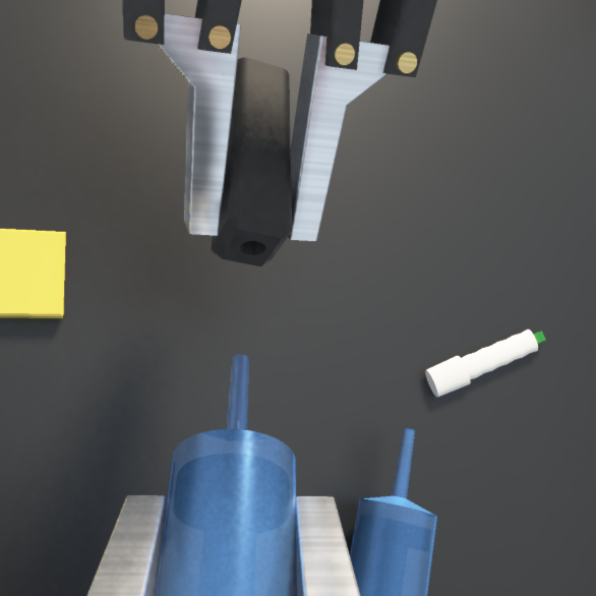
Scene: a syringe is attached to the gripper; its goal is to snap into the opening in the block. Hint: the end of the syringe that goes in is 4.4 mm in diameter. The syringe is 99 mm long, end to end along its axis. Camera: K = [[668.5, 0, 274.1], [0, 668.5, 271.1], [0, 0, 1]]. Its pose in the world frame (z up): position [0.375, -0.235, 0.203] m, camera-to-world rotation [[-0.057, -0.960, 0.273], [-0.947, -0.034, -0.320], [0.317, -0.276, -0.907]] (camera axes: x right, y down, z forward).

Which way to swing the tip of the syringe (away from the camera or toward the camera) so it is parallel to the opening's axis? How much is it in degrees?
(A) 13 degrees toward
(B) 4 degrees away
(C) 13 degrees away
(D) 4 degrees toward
A
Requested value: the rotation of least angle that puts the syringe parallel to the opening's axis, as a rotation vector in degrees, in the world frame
[-1, -12, 5]
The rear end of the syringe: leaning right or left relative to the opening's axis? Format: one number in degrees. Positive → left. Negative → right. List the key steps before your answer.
Tip at (240,359)
30 mm back along its center line: (232,493)
If it were straight, that would be at (236,505)
The difference has a component of 4.1 px left
At about 5.36 px/mm, that's 4.1 / 5.36 = 0.8 mm
Its rear end leans asin(0.8 / 30) = 2° that way, so its tip points right
Answer: +2
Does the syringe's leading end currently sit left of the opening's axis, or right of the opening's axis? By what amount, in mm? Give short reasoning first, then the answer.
Tip at (240,359), opening at (252,248)
Gap along the axis ≈ 28.6 mm
Pushed straight in, it lands at (243,246)
Its miss has a component of 9.4 px left
Scale that way ≈ 4.24 px/mm
Offset = 9.4 / 4.24 = 2.2 mm
Answer: 2.2 mm left
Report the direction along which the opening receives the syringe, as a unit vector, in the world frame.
[0.97, -0.13, -0.22]
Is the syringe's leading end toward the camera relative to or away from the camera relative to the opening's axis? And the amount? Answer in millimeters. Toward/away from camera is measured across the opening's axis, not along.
0.7 mm toward
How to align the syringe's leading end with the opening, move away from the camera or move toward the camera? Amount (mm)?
0.7 mm away
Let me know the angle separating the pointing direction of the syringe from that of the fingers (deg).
29
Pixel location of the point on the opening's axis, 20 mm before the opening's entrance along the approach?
(251,324)
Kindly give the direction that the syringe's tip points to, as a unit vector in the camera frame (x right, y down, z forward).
[0.01, -0.73, 0.69]
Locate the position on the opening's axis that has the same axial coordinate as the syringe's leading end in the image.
(250,360)
